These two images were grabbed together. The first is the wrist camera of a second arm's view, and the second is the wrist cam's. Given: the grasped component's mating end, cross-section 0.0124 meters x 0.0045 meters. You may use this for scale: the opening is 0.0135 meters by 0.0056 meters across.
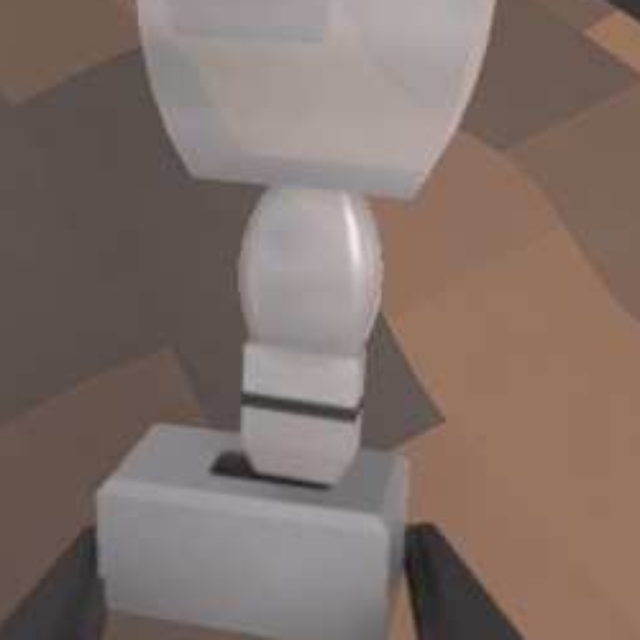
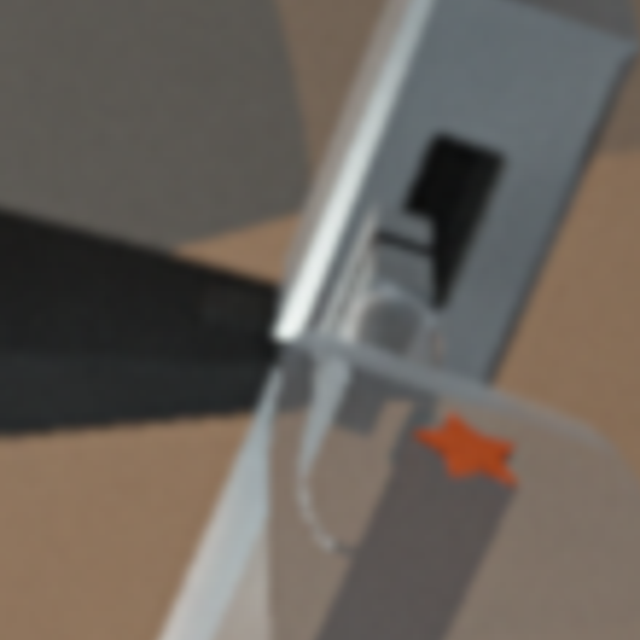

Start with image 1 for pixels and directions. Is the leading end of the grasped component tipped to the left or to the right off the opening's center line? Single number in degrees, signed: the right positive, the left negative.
-2

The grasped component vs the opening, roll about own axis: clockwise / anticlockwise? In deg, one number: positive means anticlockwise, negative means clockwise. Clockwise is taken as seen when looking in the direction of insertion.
-1

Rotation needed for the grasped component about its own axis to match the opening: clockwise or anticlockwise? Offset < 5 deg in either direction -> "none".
none

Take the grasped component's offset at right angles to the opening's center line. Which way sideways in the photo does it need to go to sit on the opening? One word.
left

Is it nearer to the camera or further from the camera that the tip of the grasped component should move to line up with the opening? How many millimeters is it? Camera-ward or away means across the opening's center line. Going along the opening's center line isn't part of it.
4.7 mm further

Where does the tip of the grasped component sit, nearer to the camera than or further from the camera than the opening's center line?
Nearer
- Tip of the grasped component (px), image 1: (298, 471)
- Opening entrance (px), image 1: (274, 469)
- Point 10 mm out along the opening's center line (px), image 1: (275, 388)
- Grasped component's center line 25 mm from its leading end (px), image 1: (311, 251)
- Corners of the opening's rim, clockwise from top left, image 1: (224, 451), (336, 466), (327, 489), (210, 473)
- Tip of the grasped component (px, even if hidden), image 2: (373, 259)
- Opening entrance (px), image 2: (439, 222)
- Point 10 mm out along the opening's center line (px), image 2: (440, 280)
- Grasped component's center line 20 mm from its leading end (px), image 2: (370, 397)
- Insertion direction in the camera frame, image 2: [0.00, -0.35, 0.94]
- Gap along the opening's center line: 2.3 mm
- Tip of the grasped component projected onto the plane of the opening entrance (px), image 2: (373, 246)
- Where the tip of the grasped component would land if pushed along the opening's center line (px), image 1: (297, 490)

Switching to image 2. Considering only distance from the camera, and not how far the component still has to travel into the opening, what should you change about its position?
Move it closer to the camera

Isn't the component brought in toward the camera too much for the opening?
No
